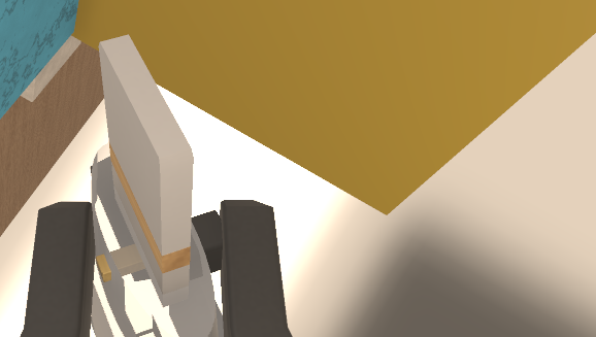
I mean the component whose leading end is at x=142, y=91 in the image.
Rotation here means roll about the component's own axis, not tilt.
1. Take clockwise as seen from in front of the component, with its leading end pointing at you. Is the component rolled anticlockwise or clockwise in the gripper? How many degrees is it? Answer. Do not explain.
Anticlockwise, 21.1°
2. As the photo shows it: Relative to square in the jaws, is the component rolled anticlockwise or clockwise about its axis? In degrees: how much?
Anticlockwise, 21.1°
